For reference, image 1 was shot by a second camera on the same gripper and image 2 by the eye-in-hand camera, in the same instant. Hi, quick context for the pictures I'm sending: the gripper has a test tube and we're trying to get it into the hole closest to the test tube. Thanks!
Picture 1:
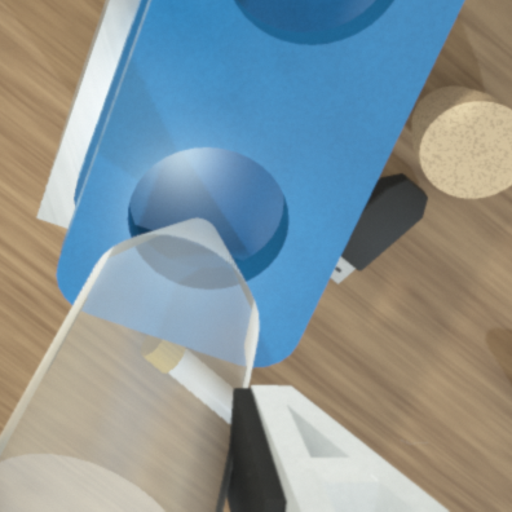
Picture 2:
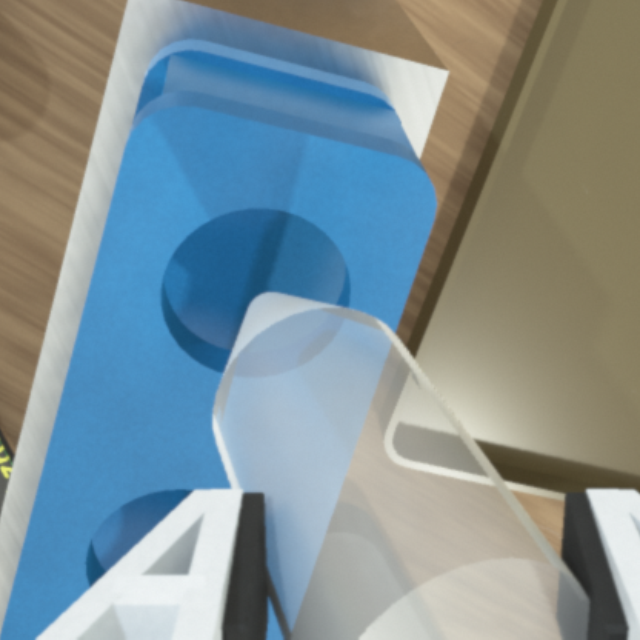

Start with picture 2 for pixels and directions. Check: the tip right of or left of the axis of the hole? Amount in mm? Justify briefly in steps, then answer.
Tip at (268, 312), hole at (256, 295)
Gap along the axis ≈ 5.5 mm
Pushed straight in, it lands at (267, 294)
Its miss has a component of 10.6 px right
Scale that way ≈ 6.33 px/mm
Offset = 10.6 / 6.33 = 1.7 mm
Final answer: Right, 1.7 mm
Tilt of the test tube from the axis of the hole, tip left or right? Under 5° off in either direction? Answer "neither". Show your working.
Tip at (268, 312)
50 mm back along its center line: (383, 532)
If it were straight, that would be at (286, 551)
The difference has a component of 99.2 px right
At about 9.31 px/mm, that's 99.2 / 9.31 = 10.7 mm
Its tail end leans asin(10.7 / 50) = 12° that way, so its tip points left
Final answer: Left
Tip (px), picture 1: (199, 234)
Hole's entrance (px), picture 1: (207, 220)
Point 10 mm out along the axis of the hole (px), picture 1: (209, 248)
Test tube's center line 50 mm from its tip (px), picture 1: (128, 425)
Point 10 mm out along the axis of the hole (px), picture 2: (258, 328)
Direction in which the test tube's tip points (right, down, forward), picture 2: [-0.33, -0.27, 0.90]
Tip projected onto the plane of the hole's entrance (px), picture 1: (198, 220)
